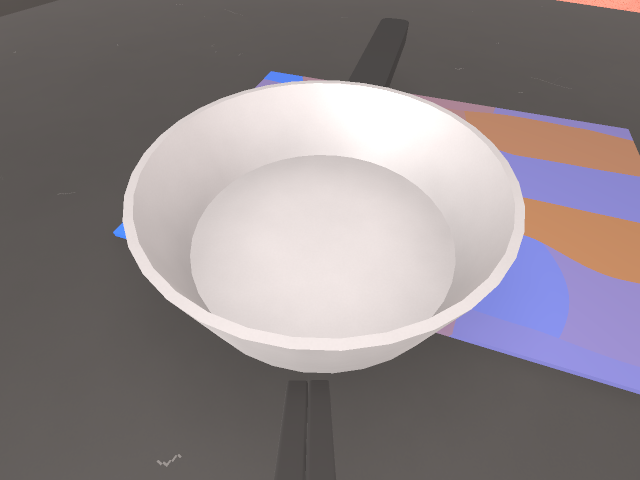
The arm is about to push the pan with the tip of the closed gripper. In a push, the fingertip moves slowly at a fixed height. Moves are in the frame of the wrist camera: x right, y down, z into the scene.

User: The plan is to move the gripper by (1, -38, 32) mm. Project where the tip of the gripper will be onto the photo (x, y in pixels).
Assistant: (313, 264)

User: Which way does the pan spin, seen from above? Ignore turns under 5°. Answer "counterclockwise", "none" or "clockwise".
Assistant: none
